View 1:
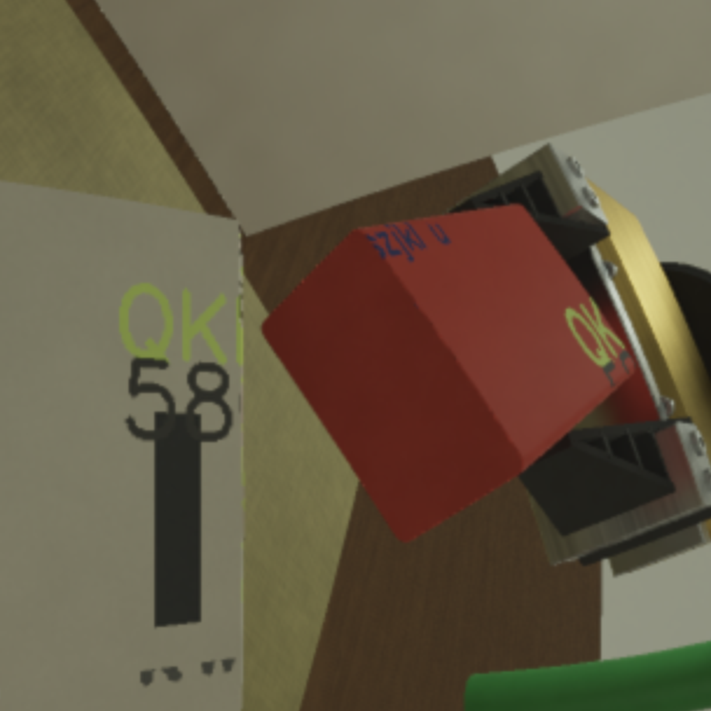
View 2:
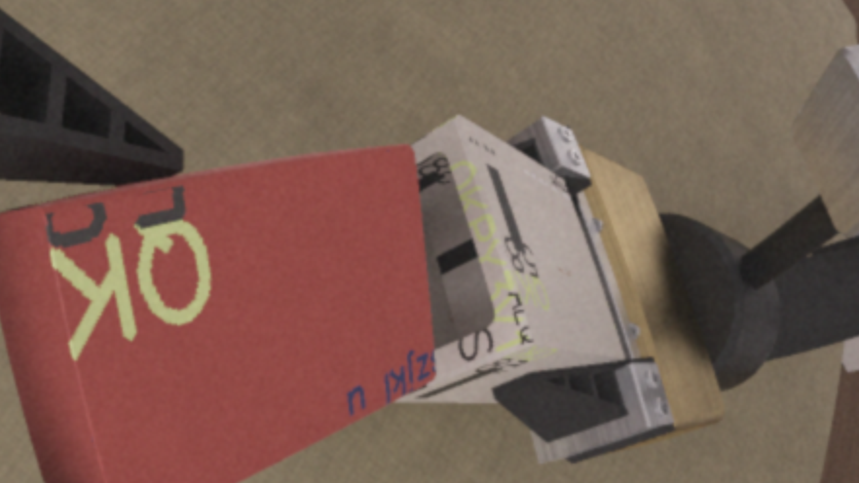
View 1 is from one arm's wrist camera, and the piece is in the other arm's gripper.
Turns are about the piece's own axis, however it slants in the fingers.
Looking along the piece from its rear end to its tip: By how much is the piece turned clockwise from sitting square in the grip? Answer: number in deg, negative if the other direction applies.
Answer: 7

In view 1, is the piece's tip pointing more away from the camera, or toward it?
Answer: Toward

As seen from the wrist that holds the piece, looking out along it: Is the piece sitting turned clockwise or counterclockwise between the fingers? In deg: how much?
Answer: Clockwise, 7°
